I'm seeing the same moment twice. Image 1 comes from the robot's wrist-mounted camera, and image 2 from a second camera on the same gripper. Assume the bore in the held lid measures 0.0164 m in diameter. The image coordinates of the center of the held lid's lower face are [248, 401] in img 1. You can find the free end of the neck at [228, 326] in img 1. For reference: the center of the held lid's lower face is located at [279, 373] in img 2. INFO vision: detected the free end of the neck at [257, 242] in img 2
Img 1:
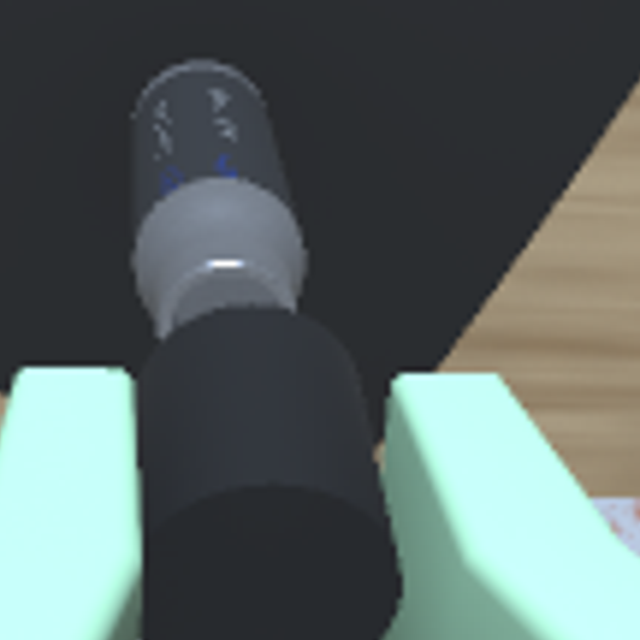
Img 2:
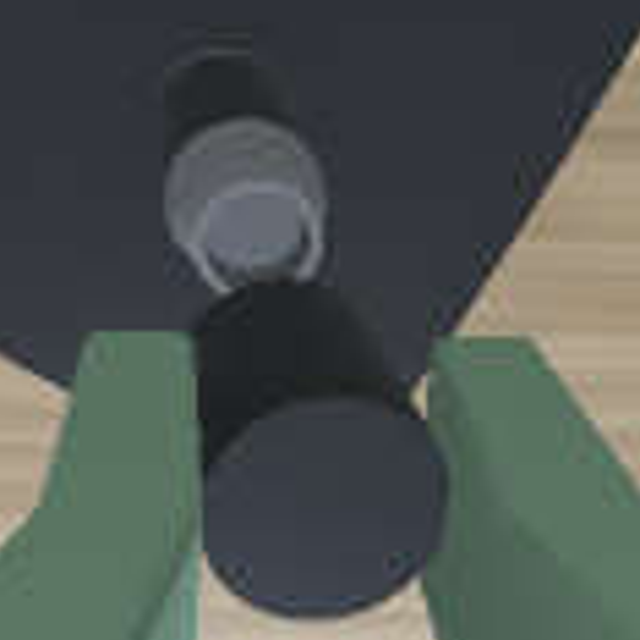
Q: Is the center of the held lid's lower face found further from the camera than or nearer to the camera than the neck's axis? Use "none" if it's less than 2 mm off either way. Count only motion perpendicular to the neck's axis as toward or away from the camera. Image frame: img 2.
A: further
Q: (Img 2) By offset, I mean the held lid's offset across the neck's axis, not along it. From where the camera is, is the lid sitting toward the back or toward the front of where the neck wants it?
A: back
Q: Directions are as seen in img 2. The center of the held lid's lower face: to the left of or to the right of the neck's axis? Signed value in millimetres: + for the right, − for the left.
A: -1
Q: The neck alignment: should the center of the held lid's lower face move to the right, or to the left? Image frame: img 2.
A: right
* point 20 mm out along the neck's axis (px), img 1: [240, 415]
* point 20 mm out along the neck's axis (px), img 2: [274, 302]
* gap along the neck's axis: 27 mm
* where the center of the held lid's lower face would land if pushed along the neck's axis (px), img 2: [256, 284]
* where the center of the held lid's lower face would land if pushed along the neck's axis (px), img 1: [230, 283]
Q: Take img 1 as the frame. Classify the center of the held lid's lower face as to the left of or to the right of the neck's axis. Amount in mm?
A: right, 1 mm
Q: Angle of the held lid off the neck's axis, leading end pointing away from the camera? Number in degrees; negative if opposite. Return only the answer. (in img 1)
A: -1
